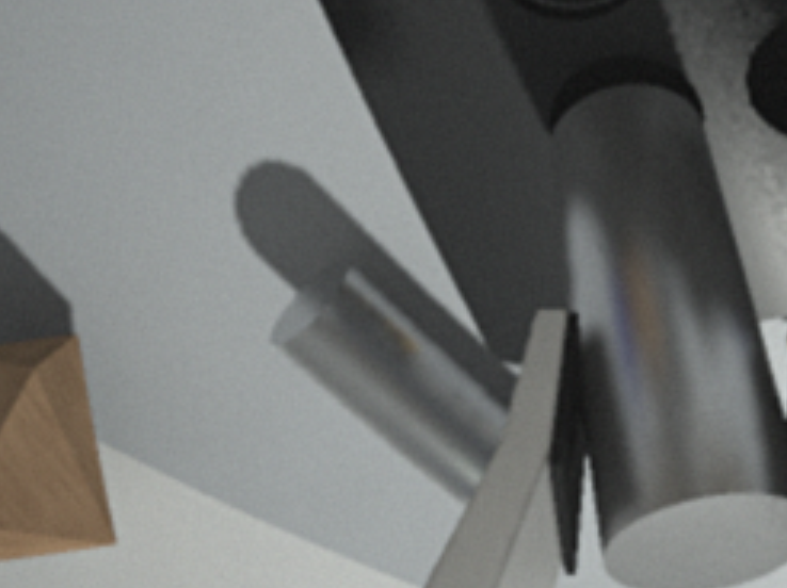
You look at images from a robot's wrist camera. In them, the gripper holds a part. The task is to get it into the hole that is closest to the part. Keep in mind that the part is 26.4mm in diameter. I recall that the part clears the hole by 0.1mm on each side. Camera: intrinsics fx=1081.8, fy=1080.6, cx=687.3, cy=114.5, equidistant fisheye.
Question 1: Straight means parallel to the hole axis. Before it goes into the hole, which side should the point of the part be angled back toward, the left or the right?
It should be angled back toward the right.

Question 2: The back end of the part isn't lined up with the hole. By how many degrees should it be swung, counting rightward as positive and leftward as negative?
-7°

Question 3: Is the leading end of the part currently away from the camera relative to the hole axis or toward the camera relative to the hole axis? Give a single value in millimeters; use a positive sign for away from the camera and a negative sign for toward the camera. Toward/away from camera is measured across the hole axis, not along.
1

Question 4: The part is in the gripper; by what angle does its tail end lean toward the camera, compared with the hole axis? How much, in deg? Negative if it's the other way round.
-6

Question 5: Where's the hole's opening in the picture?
(627, 122)

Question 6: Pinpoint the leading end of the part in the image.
(627, 146)

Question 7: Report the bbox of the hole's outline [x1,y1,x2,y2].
[550, 56, 704, 183]

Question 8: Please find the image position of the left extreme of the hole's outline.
(550, 122)

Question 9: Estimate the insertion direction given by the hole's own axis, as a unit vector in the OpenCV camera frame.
[-0.05, -0.56, 0.83]

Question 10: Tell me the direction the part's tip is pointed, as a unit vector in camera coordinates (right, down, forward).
[-0.17, -0.64, 0.75]

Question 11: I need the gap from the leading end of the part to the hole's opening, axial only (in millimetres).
6 mm

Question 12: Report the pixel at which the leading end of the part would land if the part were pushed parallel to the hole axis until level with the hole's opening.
(627, 126)

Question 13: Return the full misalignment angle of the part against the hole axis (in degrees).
10°
